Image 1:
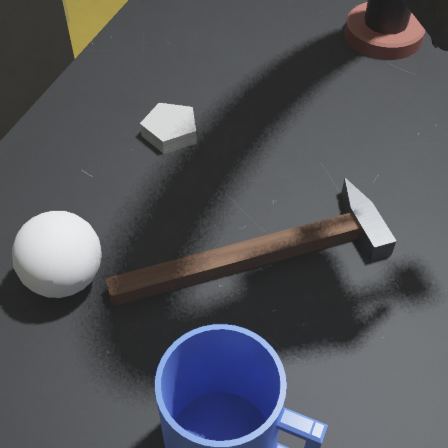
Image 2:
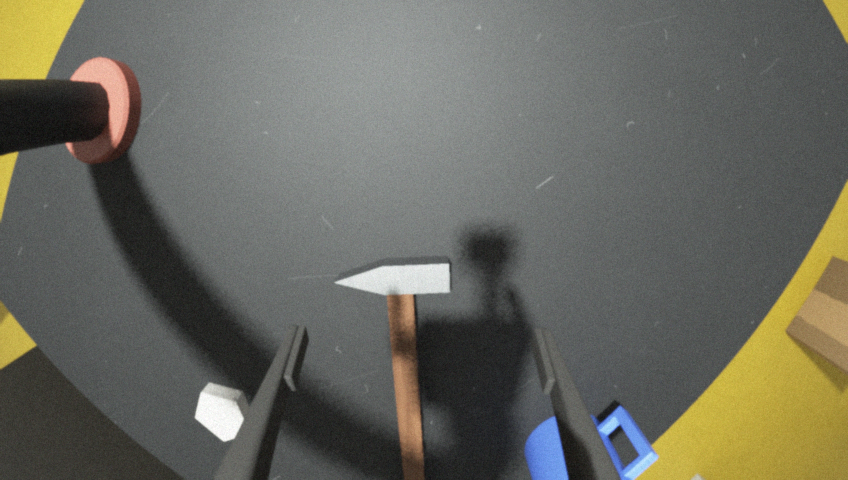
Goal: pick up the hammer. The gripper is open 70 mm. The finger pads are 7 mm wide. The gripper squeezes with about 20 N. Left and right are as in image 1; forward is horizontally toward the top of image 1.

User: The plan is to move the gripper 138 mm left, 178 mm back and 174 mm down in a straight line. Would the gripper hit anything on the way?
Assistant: Yes.
